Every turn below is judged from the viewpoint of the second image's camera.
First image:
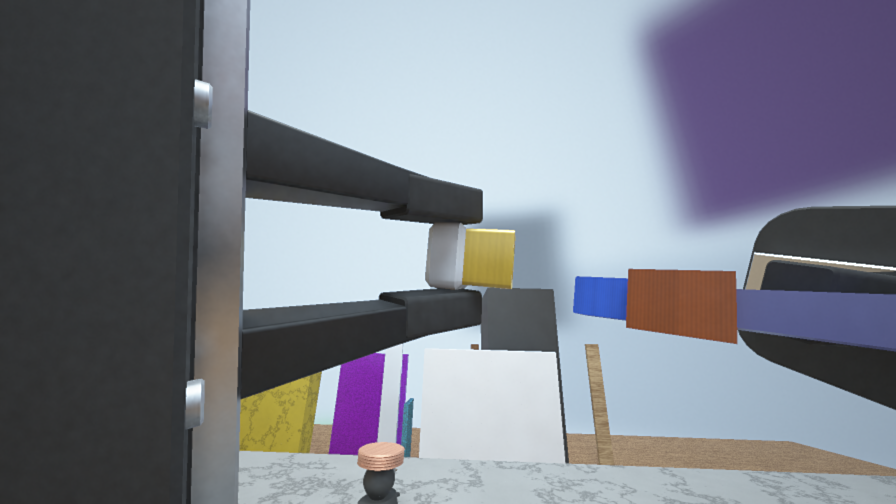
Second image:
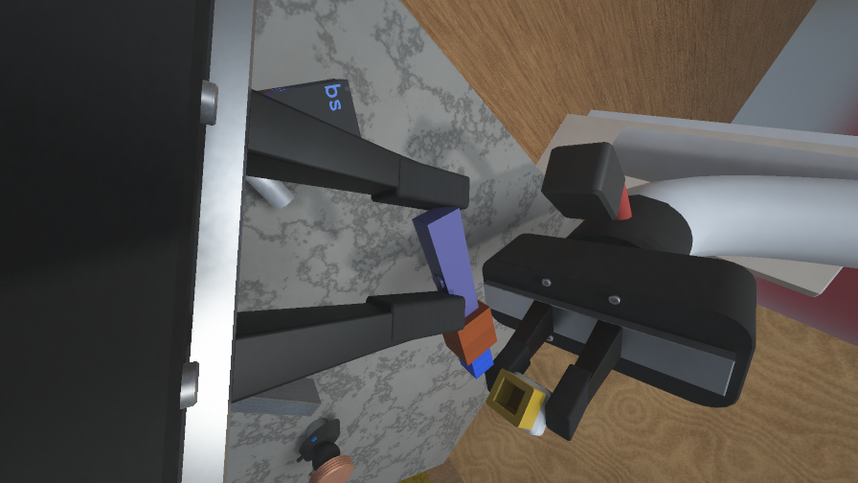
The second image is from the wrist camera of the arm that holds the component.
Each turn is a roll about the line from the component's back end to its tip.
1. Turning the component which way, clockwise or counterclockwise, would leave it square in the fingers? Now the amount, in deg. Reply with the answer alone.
Counterclockwise, 28°
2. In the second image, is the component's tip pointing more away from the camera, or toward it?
Away
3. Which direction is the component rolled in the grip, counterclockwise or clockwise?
Clockwise
